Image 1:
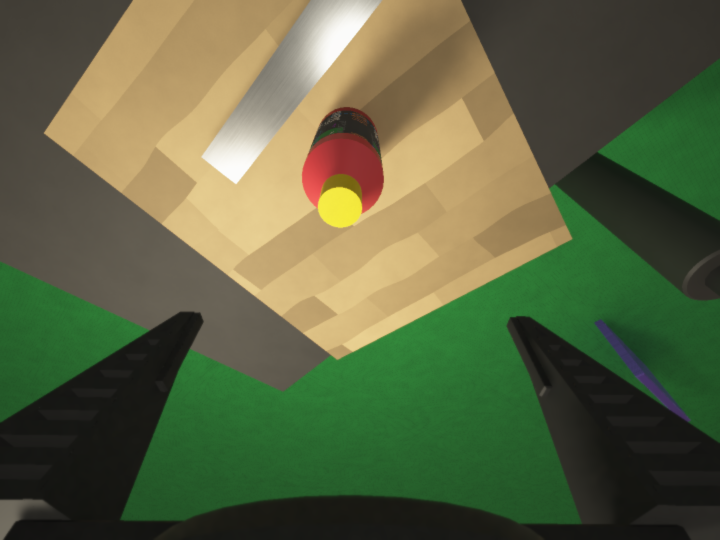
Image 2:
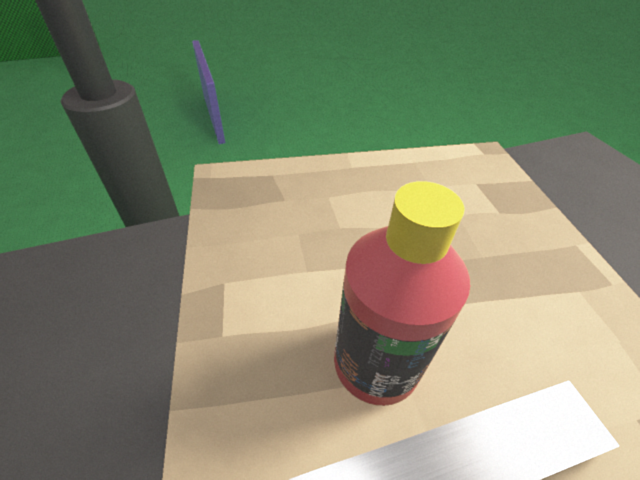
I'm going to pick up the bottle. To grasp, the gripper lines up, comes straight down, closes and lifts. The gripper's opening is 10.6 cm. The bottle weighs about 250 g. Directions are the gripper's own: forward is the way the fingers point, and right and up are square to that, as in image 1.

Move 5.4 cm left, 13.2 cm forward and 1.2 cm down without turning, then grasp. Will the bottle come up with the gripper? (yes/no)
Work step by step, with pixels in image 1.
Open fingertips: [201, 190] and [356, 193]
Their height above the table: 12.8 cm
Way in: a finger hits the bottle at [356, 209].
Answer: no

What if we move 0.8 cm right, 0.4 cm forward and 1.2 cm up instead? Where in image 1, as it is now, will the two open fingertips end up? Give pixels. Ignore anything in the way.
[221, 283] and [534, 287]

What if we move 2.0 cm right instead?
[259, 317] and [563, 321]
